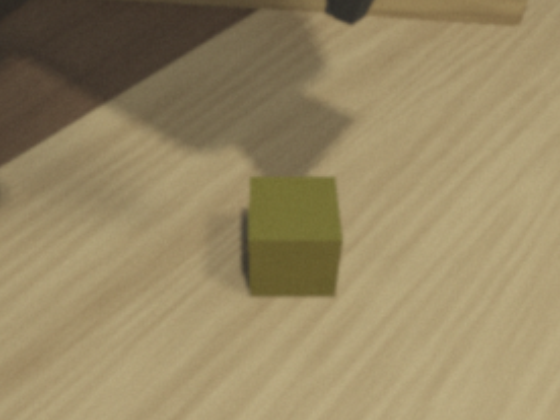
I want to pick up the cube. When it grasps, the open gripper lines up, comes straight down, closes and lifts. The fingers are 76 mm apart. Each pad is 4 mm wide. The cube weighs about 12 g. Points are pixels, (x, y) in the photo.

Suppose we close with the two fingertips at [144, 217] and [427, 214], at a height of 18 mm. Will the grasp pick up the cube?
Yes.
